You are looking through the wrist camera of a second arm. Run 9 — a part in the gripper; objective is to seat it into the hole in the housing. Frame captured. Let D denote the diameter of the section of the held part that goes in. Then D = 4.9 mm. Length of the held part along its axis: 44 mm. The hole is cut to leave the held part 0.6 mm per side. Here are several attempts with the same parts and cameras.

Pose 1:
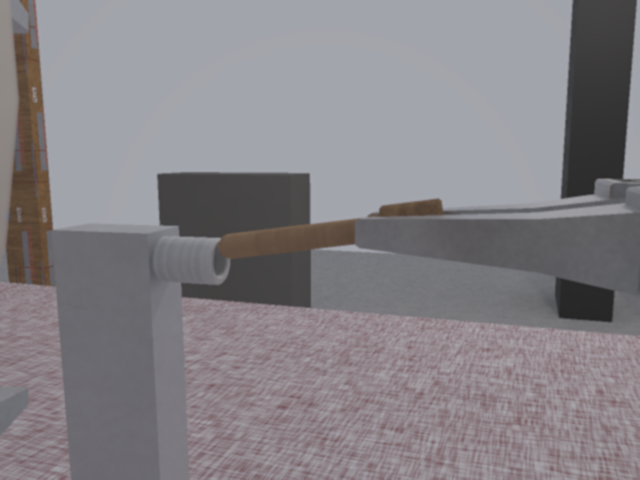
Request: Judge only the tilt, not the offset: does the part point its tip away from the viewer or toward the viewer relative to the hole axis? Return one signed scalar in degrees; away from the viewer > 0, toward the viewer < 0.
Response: -4
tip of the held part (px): (219, 247)
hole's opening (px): (221, 261)

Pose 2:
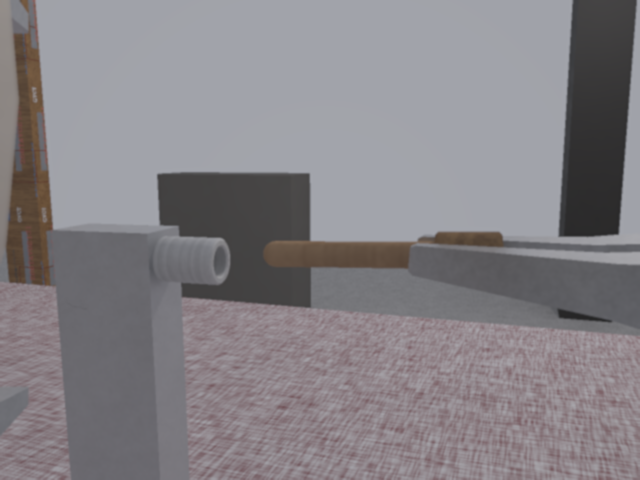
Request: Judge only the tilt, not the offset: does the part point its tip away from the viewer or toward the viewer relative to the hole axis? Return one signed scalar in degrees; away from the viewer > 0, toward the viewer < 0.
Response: -2
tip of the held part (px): (264, 253)
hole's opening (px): (221, 261)

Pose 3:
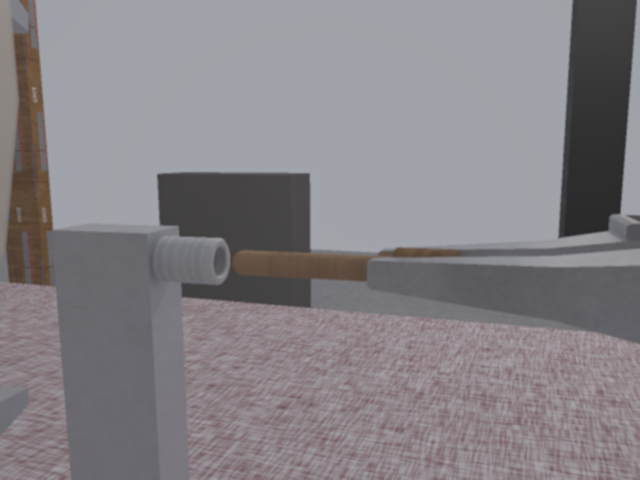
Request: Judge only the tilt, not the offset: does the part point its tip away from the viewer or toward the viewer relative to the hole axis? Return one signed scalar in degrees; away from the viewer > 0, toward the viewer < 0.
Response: 0
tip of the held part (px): (233, 262)
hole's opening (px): (221, 261)

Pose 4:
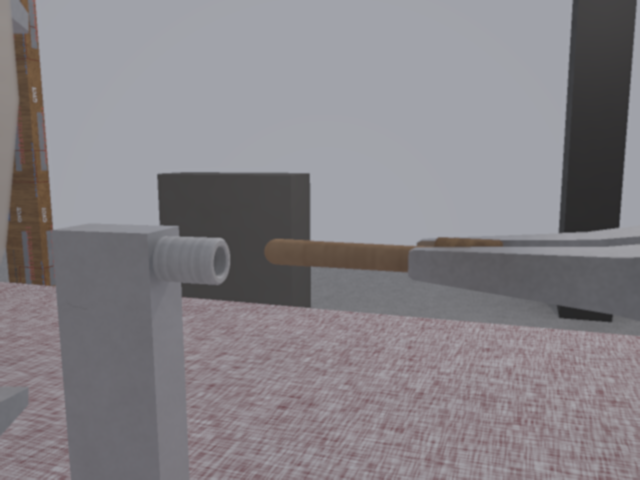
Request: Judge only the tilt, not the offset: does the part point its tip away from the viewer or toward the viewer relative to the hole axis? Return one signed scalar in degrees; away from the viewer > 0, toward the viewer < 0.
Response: 0
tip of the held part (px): (265, 251)
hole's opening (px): (221, 261)

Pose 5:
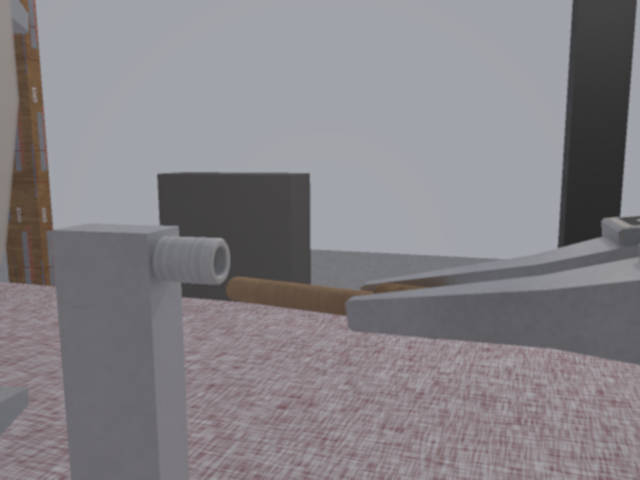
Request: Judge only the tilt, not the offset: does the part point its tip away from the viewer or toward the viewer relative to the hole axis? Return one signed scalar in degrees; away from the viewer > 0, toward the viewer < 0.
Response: +11
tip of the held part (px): (228, 287)
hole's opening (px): (221, 261)

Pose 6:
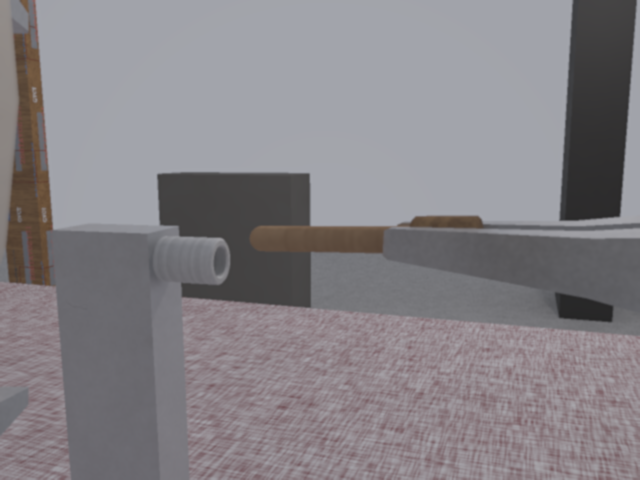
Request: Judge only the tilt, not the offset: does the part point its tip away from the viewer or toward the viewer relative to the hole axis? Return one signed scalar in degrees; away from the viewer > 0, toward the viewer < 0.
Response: +7
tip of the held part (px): (251, 238)
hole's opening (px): (221, 261)
